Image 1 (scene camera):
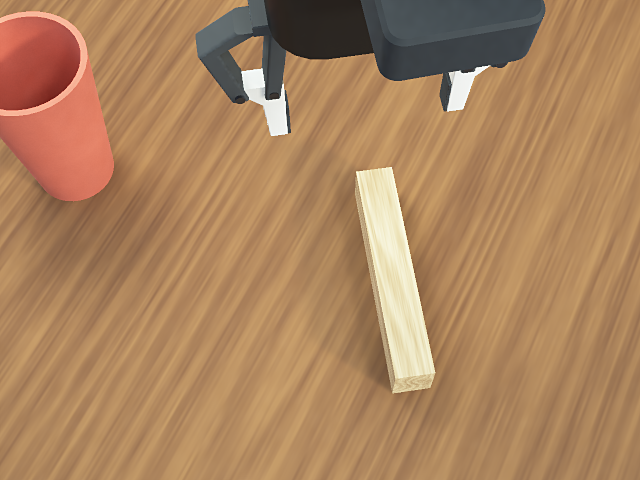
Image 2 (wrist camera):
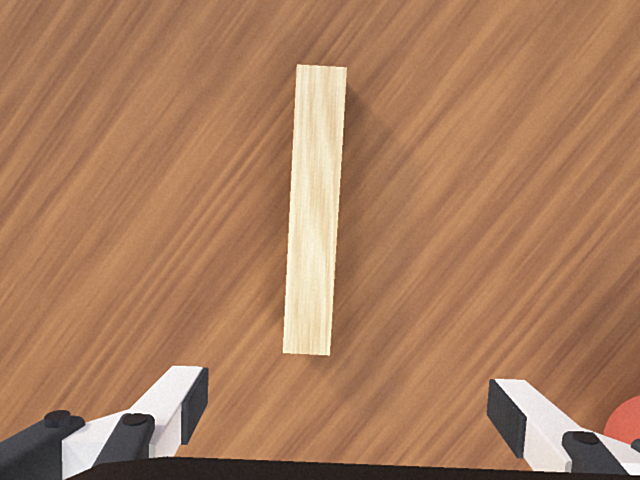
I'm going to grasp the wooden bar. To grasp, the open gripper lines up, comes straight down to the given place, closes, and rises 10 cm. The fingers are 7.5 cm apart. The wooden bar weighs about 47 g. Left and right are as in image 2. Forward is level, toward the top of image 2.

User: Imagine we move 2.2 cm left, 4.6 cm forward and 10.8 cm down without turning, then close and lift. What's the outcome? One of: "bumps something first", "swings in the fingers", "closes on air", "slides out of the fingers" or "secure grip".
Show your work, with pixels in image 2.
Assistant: Open fingertips: (208, 197) and (368, 203)
Their height above the table: 1.7 cm
Way in: clear.
The fingers overlap it by 1.0 cm from their tips.
Width at the pads: 2.1 cm
Once gripped, the pads press on it head-on.
Weight: about 47 g
Center of mass: (314, 212), 0.5 cm horizontally from the middle of where it's gripped
The pads can hold that.
Answer: secure grip

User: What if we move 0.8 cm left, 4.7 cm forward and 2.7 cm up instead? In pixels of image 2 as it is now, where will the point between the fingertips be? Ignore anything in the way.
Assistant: (316, 224)

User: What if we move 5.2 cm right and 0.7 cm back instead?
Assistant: (540, 416)

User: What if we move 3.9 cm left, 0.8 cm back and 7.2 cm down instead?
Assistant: (243, 335)

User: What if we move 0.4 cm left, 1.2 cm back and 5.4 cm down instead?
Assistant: (328, 362)

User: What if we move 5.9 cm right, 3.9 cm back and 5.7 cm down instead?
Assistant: (489, 425)

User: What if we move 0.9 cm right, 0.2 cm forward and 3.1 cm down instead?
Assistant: (369, 345)

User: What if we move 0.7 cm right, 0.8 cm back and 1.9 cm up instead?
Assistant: (384, 458)
